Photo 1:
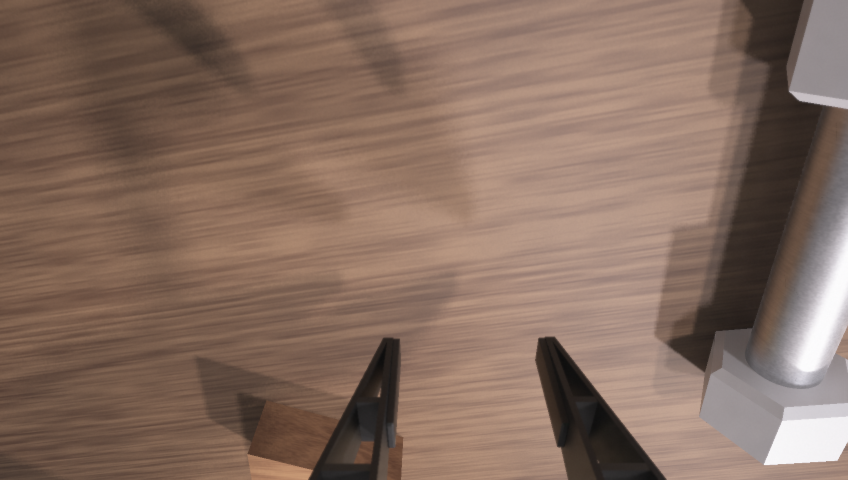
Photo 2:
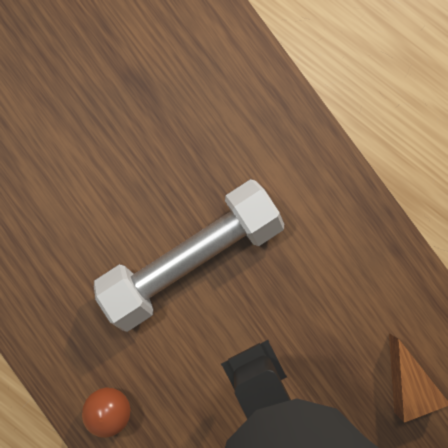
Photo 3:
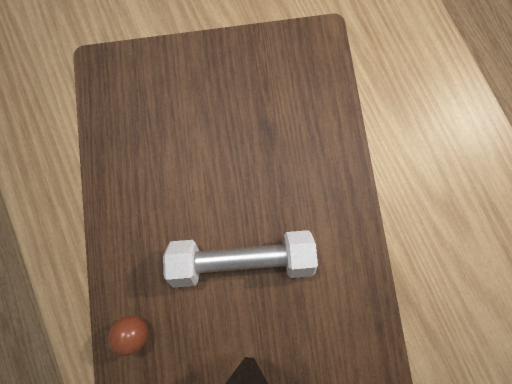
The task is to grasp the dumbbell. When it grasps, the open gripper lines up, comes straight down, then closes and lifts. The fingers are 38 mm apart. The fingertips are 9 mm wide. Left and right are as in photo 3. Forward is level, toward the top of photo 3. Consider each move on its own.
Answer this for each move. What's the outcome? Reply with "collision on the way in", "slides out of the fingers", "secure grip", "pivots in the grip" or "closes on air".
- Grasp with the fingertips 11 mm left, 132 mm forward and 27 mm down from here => collision on the way in
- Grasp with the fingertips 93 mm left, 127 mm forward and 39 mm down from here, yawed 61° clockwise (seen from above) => collision on the way in
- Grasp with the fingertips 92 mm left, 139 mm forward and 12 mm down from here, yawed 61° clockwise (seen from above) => closes on air
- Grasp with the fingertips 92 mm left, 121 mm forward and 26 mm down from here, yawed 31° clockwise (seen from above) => slides out of the fingers
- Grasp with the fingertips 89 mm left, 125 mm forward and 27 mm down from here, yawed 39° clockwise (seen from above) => slides out of the fingers
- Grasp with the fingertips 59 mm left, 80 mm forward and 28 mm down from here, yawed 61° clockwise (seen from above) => closes on air
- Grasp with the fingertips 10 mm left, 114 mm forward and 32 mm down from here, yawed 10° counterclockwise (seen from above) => secure grip
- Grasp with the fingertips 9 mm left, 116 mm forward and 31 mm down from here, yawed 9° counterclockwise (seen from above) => secure grip
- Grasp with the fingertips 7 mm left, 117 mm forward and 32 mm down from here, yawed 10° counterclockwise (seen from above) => secure grip
